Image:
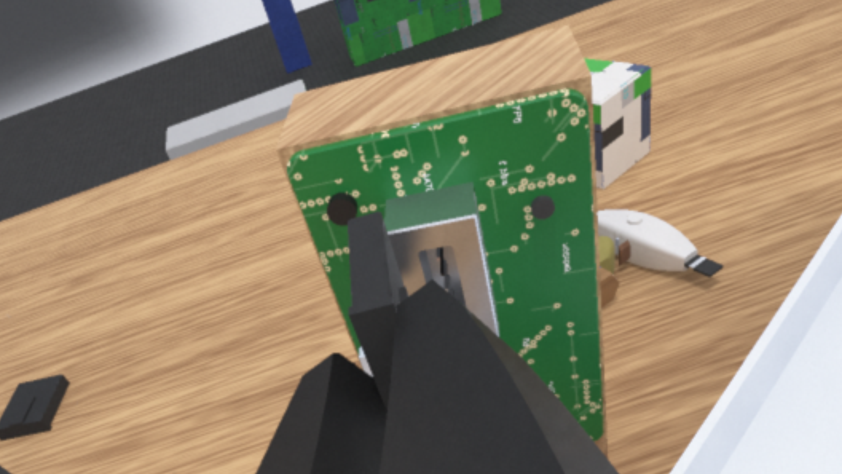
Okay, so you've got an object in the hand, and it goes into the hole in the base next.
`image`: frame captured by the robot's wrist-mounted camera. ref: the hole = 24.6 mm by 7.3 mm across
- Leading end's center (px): [380, 265]
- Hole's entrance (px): [446, 294]
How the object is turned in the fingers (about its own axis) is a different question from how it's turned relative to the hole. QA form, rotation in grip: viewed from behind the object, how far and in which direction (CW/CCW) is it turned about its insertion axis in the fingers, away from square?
28.4° CW
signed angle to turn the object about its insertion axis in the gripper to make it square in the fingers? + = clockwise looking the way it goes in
-28.4°
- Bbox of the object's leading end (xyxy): [346, 209, 410, 314]
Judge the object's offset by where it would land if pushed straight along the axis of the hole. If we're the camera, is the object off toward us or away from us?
toward us
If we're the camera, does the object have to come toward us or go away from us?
away from us
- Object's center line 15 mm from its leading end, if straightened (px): [376, 314]
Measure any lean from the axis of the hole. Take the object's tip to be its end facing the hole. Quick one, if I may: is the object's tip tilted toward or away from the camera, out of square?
Away
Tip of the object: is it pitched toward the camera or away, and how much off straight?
Away, 2.1°
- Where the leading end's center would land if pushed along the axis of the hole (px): [381, 249]
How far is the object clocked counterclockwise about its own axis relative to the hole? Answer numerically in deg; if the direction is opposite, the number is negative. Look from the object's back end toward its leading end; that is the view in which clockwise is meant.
0.7
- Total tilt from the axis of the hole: 6.9°
